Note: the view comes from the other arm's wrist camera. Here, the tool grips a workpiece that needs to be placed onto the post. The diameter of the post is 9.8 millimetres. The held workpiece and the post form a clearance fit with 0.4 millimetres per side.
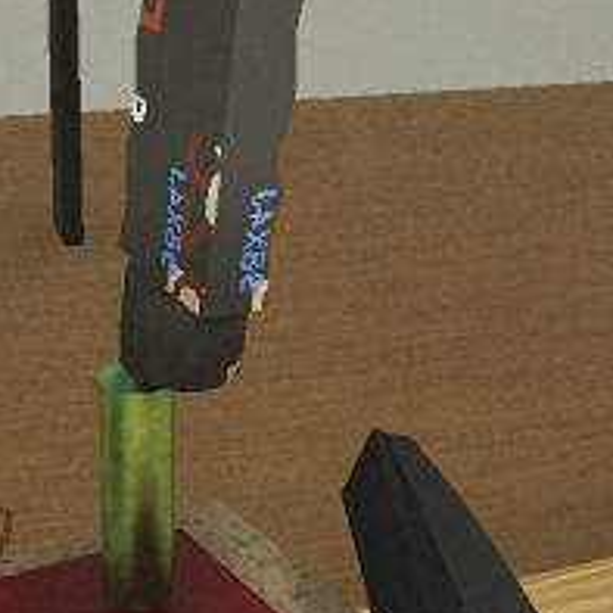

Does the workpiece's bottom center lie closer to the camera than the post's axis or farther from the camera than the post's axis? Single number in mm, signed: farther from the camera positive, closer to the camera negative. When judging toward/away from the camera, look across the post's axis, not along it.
-1.9
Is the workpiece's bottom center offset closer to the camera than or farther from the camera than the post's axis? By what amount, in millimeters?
Closer, 1.9 mm
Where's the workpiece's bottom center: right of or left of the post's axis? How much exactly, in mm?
Right, 5.4 mm
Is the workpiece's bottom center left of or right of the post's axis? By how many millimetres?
Right, 5.4 mm
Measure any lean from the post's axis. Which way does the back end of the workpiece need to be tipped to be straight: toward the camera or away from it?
The back end needs to be tipped away from the camera.
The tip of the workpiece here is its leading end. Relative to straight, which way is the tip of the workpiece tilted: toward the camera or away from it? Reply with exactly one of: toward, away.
away
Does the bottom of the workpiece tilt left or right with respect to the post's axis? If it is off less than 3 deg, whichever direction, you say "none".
Left
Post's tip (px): (136, 362)
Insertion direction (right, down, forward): [0.02, 0.97, 0.23]
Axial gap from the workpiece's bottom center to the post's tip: 1.1 mm
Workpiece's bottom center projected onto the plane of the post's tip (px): (179, 369)
